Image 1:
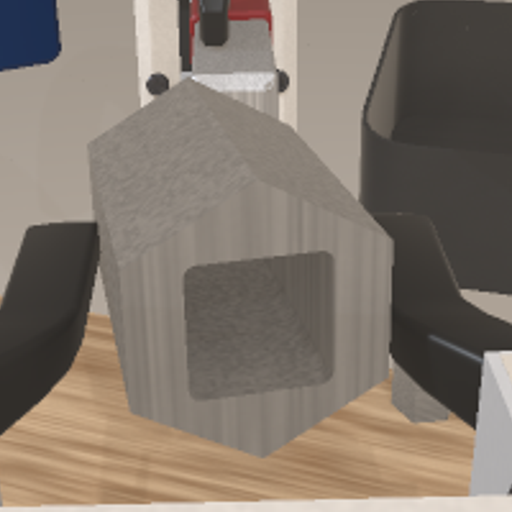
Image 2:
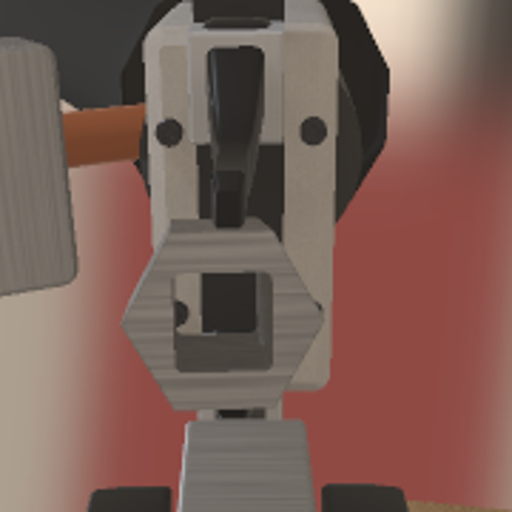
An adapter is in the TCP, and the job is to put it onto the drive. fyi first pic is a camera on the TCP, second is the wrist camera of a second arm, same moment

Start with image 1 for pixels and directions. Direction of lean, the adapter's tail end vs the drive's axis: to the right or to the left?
Right

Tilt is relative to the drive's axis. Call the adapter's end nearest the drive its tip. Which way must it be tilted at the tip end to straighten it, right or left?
right

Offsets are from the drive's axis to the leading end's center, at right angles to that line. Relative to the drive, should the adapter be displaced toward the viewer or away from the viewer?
Away from the viewer

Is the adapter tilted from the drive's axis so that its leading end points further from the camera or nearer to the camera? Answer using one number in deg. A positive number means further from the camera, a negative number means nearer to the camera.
3

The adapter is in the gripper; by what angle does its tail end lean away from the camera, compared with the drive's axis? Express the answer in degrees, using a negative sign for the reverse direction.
-3

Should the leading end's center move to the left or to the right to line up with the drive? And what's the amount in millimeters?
Right, 5.7 mm

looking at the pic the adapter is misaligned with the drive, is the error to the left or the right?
to the left

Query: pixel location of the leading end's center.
(192, 189)

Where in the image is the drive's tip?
(235, 119)

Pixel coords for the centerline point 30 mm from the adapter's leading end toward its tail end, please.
(249, 304)

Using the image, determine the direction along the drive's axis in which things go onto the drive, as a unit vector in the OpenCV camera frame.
[0.00, -0.42, 0.91]

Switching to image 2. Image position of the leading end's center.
(223, 323)

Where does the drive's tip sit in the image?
(246, 465)

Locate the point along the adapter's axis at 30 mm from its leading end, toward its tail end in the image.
(216, 296)

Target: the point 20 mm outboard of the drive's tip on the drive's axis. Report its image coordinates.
(245, 394)

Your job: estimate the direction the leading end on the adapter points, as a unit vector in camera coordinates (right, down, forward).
[0.03, 0.26, -0.96]

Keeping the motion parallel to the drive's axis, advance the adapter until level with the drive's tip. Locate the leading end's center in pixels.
(219, 418)

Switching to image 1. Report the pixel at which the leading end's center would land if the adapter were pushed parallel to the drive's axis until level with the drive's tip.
(196, 102)

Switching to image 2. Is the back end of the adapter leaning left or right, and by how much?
Left, 3°

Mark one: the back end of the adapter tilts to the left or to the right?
left
